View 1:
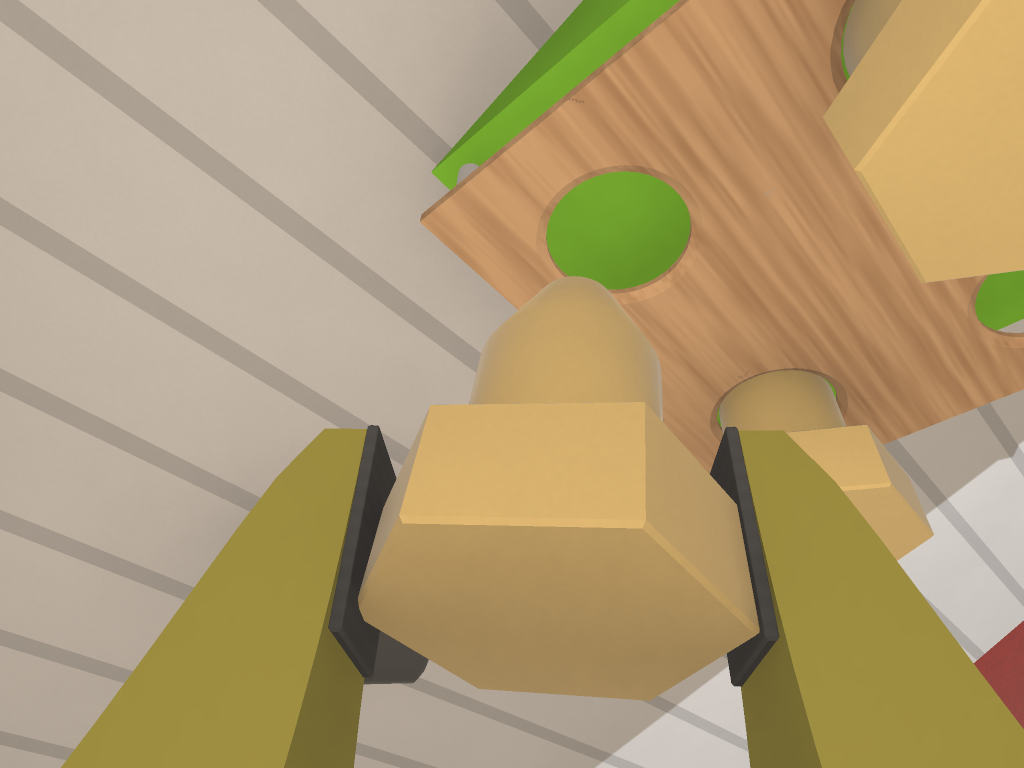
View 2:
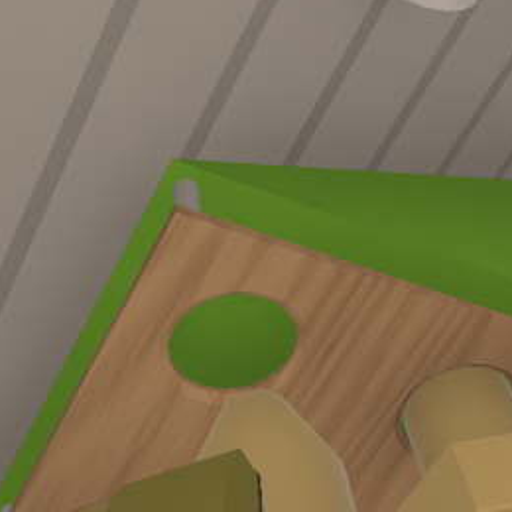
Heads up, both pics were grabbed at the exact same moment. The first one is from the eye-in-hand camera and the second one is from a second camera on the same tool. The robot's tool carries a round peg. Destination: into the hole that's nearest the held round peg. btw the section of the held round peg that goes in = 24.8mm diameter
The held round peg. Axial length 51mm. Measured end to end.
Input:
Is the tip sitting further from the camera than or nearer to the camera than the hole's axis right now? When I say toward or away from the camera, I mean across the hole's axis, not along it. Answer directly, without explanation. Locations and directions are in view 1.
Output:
Nearer

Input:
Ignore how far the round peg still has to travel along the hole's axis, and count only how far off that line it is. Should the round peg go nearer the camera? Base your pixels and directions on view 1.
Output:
No

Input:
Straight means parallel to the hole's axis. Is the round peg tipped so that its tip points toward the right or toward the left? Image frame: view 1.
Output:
Its tip points toward the right.

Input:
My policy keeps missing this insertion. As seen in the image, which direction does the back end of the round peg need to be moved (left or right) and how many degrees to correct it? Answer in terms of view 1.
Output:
Right, 5 degrees

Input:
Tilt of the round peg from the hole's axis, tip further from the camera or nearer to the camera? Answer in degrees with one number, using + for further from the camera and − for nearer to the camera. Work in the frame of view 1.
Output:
1

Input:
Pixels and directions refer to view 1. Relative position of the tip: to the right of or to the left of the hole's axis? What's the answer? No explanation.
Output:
Left
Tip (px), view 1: (575, 307)
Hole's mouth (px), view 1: (618, 241)
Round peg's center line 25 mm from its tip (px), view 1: (563, 432)
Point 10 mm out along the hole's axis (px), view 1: (622, 275)
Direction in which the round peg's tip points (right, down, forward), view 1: [0.13, -0.71, 0.70]
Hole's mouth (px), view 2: (233, 350)
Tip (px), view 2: (255, 417)
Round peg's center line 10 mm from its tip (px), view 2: (262, 466)
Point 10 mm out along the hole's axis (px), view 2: (239, 390)
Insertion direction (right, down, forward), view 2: [-0.11, -0.41, 0.90]
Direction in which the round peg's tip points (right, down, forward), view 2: [-0.09, -0.33, 0.94]
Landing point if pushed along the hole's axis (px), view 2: (238, 312)
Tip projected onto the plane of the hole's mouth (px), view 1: (572, 218)

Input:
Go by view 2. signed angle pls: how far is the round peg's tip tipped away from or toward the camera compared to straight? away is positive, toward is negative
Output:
+5°

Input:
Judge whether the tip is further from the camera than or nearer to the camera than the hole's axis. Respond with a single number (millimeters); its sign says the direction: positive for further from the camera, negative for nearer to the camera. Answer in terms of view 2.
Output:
-9.4

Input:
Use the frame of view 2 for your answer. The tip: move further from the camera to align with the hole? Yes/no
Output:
Yes
